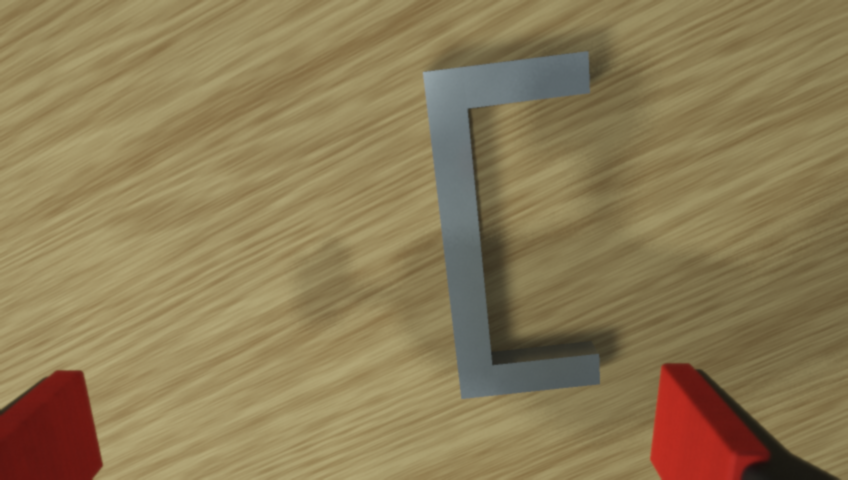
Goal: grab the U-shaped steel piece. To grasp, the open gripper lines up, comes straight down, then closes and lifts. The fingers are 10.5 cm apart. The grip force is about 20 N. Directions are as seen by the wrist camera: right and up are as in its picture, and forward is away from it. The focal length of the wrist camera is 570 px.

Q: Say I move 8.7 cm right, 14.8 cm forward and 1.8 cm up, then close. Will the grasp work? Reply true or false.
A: false

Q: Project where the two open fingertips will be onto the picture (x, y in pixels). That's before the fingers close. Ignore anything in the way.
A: (480, 274) and (714, 271)

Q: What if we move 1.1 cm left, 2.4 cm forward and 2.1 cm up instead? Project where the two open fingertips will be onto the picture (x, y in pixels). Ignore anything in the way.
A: (106, 296) and (564, 290)

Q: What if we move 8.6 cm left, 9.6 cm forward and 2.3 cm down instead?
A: (10, 399) and (304, 396)

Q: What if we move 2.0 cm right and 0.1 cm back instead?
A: (197, 420) and (761, 414)

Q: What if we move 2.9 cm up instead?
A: (95, 267) and (654, 260)

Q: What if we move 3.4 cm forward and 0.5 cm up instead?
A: (174, 354) and (598, 349)

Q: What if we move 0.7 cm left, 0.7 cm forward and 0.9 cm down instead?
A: (81, 452) and (606, 446)
